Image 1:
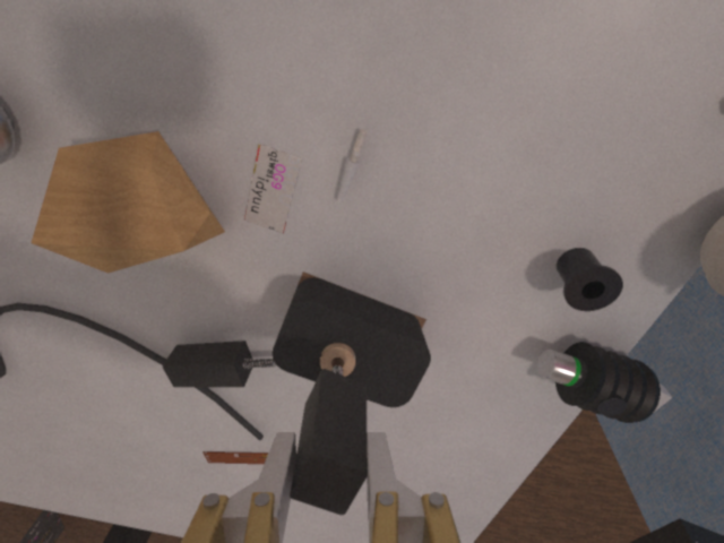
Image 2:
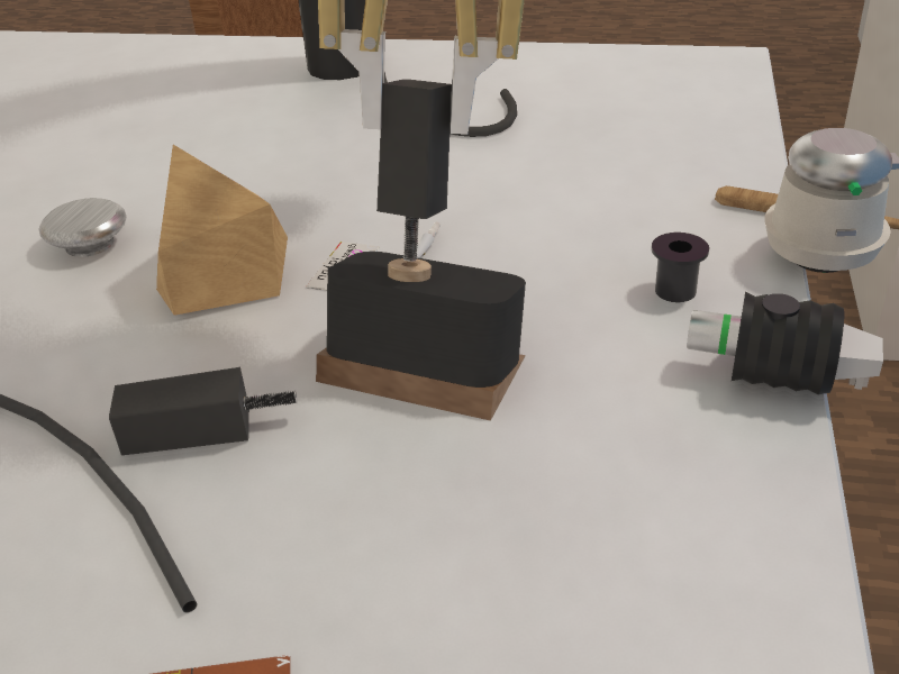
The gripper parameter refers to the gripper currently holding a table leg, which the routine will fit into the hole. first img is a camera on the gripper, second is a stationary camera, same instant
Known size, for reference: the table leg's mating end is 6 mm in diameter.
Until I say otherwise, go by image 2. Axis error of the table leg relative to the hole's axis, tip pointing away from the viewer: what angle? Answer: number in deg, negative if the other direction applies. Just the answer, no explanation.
0
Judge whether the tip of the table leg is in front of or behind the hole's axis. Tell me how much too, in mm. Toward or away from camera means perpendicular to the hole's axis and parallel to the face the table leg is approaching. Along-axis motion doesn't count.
in front, 2.4 mm
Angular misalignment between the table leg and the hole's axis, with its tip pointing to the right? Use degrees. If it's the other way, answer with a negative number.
0
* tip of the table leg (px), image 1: (337, 370)
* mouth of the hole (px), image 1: (337, 363)
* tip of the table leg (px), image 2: (410, 259)
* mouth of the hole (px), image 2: (409, 264)
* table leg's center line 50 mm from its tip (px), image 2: (415, 139)
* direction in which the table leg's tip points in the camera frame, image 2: [-0.06, 0.93, 0.37]
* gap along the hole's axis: 2.9 mm
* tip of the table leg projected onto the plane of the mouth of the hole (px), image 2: (409, 266)
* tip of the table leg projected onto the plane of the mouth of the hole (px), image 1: (337, 367)
